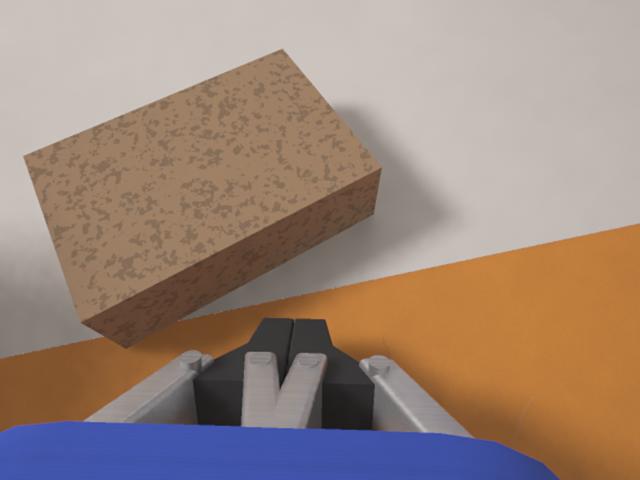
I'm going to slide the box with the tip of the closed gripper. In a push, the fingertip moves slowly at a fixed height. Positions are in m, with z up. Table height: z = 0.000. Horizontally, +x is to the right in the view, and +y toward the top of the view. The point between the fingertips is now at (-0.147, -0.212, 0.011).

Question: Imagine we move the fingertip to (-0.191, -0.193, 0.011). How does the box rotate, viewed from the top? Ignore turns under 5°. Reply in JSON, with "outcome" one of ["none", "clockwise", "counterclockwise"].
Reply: {"outcome": "clockwise"}

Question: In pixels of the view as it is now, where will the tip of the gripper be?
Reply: (146, 282)

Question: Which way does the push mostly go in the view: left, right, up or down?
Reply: left

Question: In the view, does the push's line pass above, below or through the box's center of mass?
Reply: Below it
